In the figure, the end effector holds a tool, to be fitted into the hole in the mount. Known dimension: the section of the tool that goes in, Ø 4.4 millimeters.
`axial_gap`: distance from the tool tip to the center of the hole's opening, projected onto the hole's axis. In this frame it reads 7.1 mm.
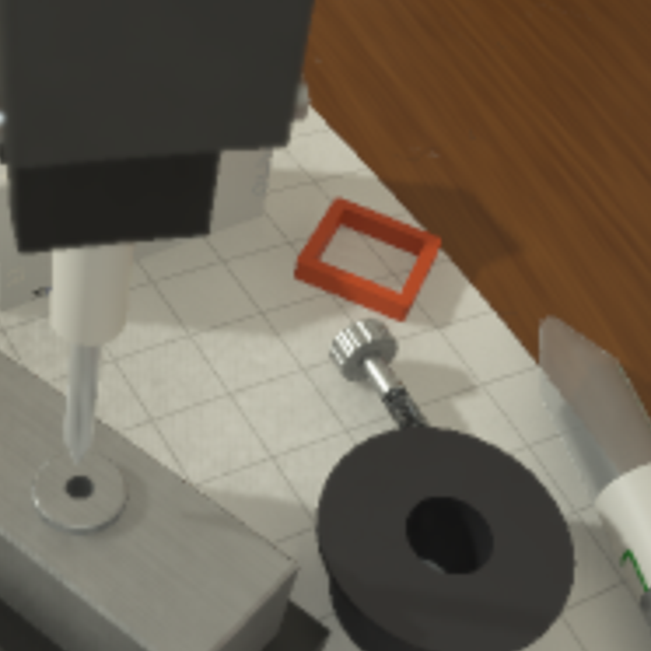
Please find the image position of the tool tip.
x=76, y=464
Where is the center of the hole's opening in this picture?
x=79, y=487
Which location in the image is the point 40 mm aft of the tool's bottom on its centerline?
x=91, y=274
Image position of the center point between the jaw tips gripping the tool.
x=94, y=178
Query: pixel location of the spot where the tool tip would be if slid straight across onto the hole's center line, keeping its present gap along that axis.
x=79, y=461
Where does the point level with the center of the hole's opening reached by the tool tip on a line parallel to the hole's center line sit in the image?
x=77, y=490
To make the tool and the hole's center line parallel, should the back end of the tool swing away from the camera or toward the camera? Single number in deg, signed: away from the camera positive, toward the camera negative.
-2
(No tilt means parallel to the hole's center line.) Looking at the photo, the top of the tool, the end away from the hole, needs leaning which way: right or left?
left
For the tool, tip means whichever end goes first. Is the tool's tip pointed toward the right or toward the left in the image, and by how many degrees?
Toward the left, 3°
